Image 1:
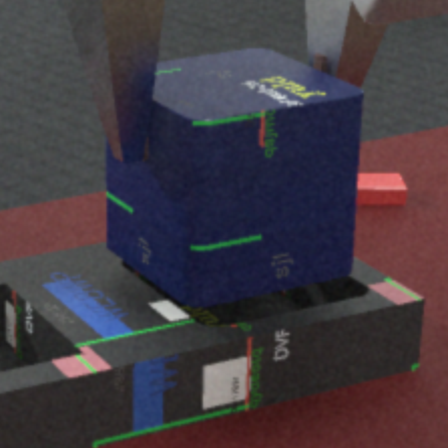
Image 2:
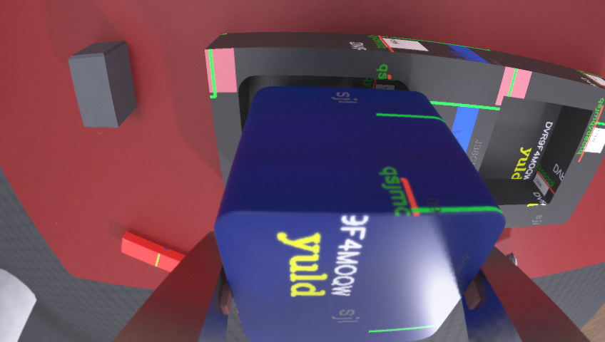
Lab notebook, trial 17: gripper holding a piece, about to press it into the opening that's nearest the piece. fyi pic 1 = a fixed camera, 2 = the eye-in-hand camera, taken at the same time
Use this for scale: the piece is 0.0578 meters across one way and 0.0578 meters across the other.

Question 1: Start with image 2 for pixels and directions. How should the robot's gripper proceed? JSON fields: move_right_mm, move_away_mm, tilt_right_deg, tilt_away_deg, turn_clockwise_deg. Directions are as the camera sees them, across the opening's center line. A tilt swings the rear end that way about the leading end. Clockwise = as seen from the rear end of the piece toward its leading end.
{"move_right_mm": -5.6, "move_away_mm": -1.1, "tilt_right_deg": 0, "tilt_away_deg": 0, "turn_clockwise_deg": 0}
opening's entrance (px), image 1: [242, 275]
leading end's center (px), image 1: [226, 258]
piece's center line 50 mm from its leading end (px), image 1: [230, 99]
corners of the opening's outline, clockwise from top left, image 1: [113, 259], [272, 228], [377, 293], [207, 330]
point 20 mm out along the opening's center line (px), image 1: [245, 214]
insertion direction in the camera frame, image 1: [0.01, 0.90, 0.43]
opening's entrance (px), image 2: [322, 151]
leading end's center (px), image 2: [338, 162]
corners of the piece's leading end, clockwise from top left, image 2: [252, 85], [432, 92], [400, 218], [263, 218]
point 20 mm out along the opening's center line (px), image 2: [324, 185]
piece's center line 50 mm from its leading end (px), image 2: [353, 282]
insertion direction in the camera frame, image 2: [0.02, -0.60, 0.80]
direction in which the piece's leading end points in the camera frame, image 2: [0.01, -0.60, 0.80]
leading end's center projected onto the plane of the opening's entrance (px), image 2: [337, 152]
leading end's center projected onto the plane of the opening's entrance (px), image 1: [226, 278]
